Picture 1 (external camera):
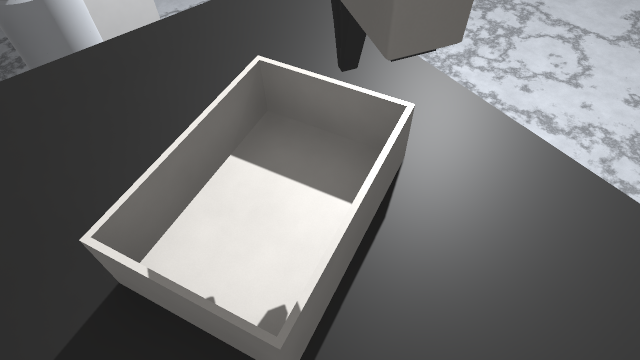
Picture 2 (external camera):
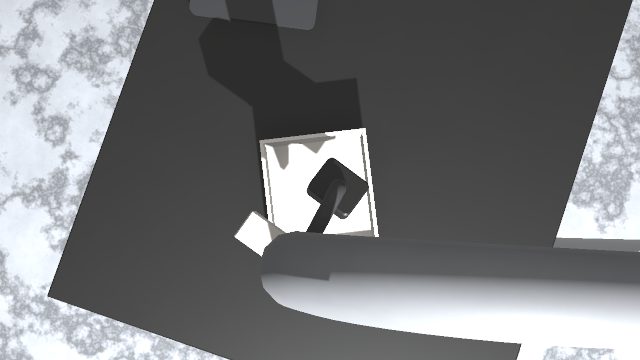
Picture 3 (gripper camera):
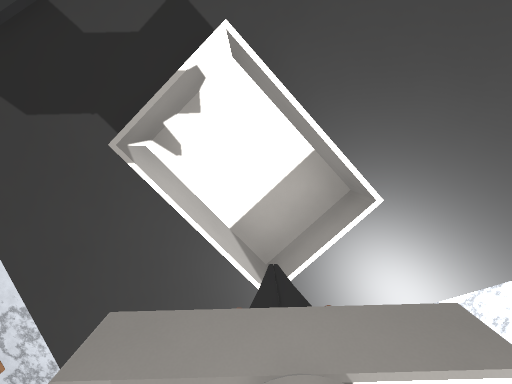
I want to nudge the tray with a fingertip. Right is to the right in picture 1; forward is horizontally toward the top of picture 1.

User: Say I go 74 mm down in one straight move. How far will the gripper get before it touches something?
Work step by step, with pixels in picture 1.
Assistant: Path of the gripper's tip: (347, 68) to (344, 157)
Height above the table: 93 mm to 19 mm
Nothing is in the way.
Answer: All the way
